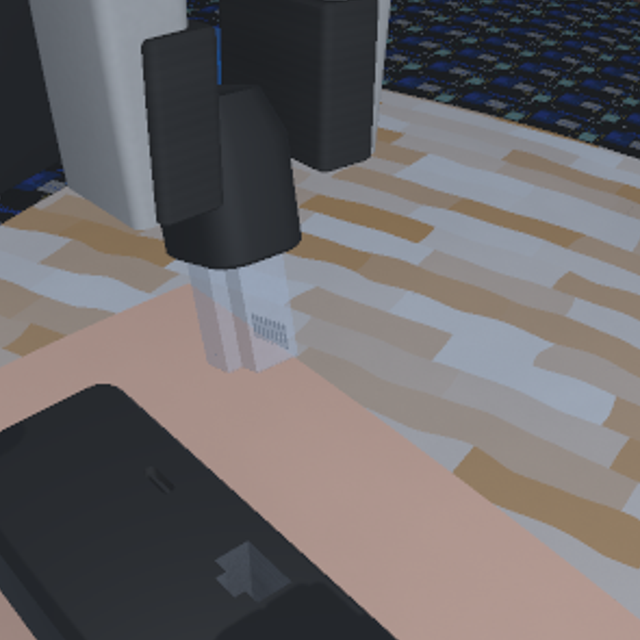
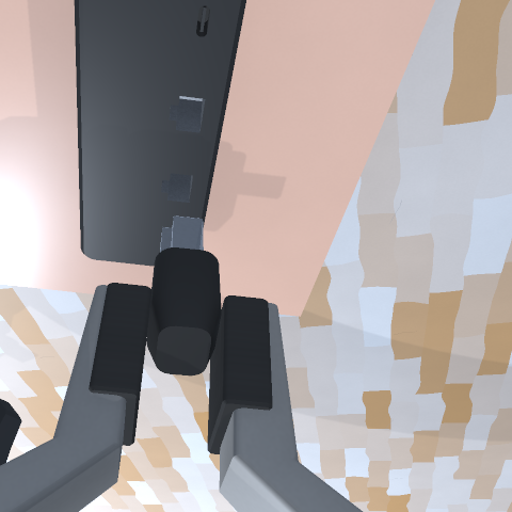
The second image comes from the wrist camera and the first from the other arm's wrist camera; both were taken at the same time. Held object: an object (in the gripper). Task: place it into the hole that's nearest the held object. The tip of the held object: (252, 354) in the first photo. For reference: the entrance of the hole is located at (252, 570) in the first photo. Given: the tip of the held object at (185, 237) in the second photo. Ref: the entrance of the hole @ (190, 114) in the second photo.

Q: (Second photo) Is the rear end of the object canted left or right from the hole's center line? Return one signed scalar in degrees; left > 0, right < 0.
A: -2

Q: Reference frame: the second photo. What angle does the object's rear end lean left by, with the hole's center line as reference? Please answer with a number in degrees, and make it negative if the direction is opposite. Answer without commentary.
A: -2

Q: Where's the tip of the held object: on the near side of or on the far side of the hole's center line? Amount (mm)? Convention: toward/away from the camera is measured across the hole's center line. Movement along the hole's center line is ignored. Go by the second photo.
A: Far side, 1.3 mm

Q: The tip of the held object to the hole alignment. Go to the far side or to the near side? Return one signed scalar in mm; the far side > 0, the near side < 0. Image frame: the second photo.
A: -1.3

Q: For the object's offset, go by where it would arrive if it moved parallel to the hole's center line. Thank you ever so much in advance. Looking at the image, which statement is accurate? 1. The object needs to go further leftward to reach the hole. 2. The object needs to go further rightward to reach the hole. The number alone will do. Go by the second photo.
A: 1

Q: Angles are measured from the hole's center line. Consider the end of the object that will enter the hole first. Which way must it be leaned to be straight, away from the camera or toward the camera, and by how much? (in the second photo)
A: Toward the camera, 14°

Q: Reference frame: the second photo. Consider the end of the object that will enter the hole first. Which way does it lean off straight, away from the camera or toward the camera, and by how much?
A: Away from the camera, 14°
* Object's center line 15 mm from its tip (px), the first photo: (233, 248)
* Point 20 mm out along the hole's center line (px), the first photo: (246, 483)
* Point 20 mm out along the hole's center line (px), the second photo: (185, 163)
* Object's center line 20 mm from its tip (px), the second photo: (184, 295)
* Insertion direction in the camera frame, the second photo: [0.05, -0.71, 0.70]
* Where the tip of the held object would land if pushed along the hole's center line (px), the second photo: (194, 119)
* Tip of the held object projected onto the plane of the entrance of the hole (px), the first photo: (264, 571)

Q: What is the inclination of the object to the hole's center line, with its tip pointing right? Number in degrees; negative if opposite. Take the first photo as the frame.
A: 7

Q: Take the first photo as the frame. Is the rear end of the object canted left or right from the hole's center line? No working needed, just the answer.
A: Left
